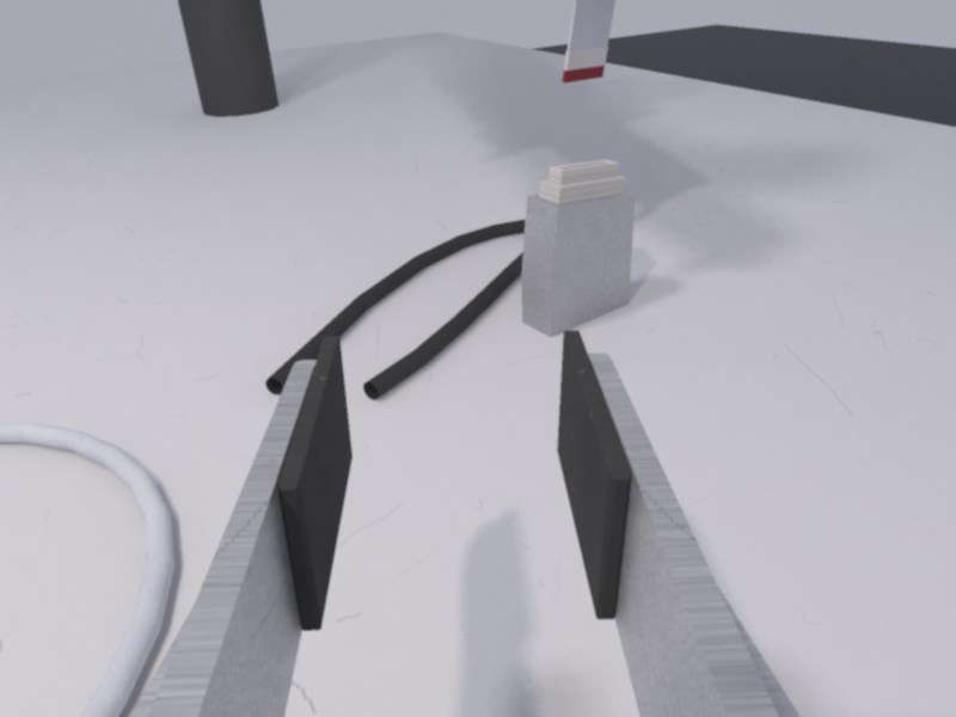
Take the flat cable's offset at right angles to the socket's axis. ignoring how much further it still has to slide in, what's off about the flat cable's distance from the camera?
it's too far
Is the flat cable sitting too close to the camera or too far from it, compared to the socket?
Too far
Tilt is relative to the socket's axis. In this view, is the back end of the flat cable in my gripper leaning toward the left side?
No
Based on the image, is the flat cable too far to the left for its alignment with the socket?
Yes
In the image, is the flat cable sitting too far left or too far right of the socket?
Left
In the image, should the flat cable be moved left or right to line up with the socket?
Right
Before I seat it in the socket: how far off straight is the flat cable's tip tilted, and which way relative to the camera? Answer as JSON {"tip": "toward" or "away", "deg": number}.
{"tip": "away", "deg": 5}
